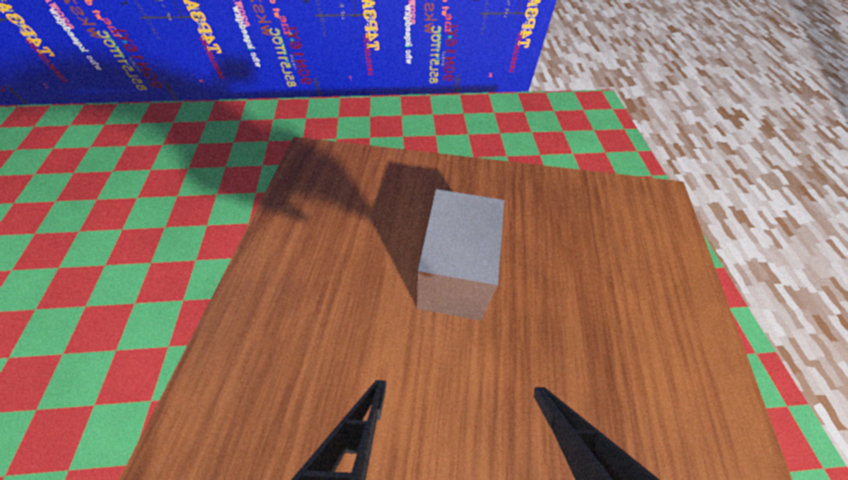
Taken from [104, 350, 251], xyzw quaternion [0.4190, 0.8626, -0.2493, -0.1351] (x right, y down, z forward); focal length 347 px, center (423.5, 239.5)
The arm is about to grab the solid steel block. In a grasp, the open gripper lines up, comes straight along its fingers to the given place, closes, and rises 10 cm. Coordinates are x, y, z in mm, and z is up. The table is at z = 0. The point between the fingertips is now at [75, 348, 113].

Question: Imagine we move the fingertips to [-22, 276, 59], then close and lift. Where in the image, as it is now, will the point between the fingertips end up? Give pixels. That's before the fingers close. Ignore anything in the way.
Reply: [444, 215]

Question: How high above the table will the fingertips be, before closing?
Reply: 59 mm

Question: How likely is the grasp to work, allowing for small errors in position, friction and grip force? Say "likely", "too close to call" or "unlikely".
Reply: unlikely

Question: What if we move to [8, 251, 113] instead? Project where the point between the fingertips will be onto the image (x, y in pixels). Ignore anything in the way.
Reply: [382, 167]

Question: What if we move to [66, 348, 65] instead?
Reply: [459, 391]
